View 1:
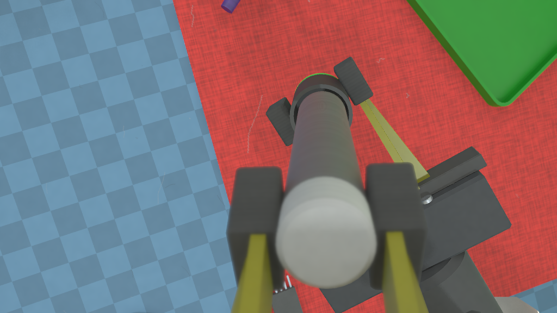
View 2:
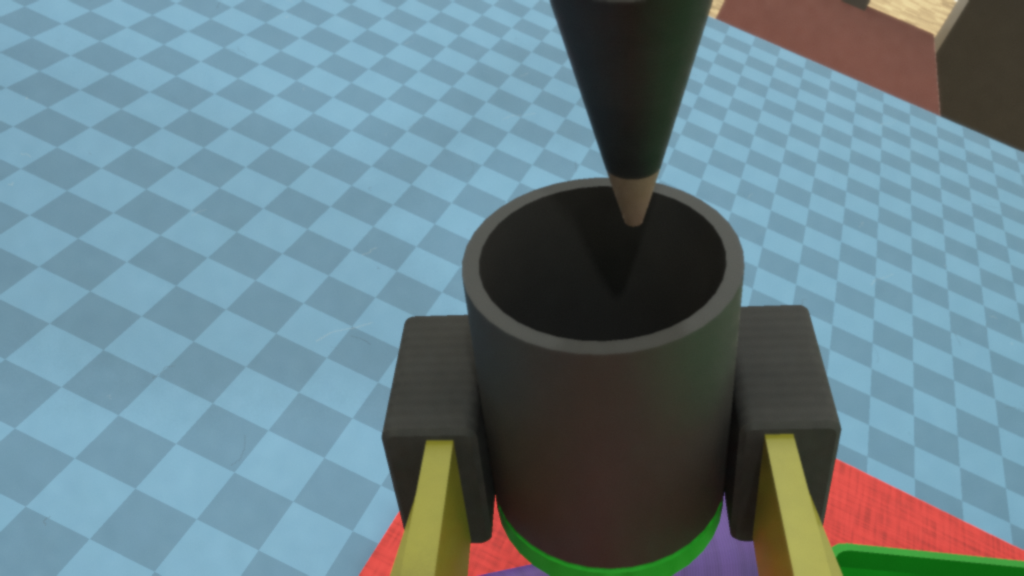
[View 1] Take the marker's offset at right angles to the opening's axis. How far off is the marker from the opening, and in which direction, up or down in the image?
5.4 mm up
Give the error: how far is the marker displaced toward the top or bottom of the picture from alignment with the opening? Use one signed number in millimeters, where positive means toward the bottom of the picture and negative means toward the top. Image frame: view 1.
-5.4 mm
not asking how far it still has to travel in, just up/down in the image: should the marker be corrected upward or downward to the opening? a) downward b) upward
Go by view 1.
a
